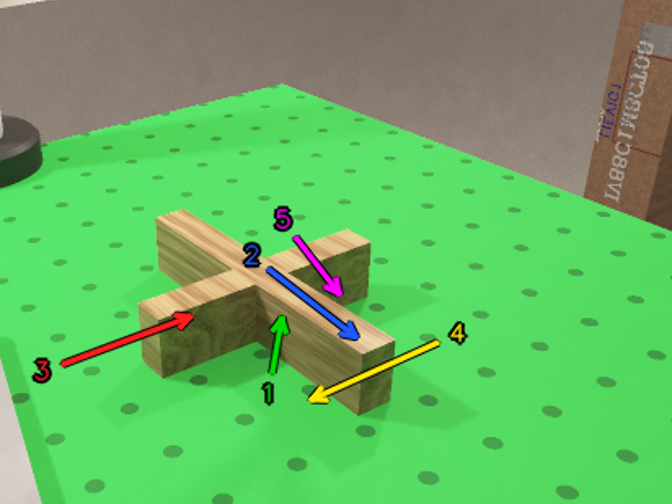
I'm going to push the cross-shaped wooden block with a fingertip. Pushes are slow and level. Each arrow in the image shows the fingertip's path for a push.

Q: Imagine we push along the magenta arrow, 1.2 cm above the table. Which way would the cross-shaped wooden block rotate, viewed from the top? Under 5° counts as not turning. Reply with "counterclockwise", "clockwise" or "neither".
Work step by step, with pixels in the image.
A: The push goes from (296, 238) to (339, 293).
In the image, it goes mostly down.
The center of mass is at (260, 299). Projected to the push's height, it's at (260, 304).
The push's line passes right of the center of mass.
Pushing down, right of the center of mass, turns it clockwise.
Answer: clockwise
